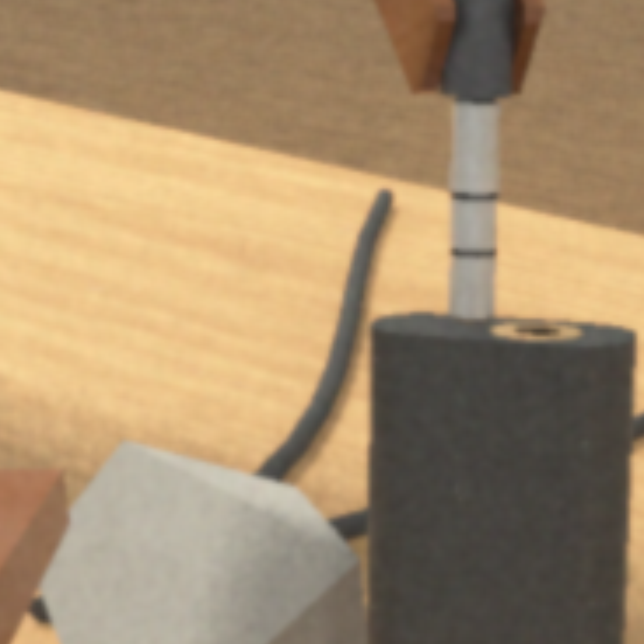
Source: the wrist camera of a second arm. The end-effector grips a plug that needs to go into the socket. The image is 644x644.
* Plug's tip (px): (471, 321)
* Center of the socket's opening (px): (536, 331)
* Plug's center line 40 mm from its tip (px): (477, 16)
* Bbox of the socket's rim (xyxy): [512, 327, 560, 335]
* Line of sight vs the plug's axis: 80.1°
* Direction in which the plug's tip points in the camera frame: [-0.04, 0.96, 0.28]
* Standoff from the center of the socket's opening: 1.9 mm
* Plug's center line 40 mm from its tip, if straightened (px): (477, 16)
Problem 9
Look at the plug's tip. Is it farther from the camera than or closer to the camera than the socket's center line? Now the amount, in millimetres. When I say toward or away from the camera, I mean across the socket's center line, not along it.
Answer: Unclear from this view: somewhere between 14.0 mm closer and 2.0 mm closer. I'd look again from closer, or from another side.
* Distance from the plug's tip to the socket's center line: 9.8 mm
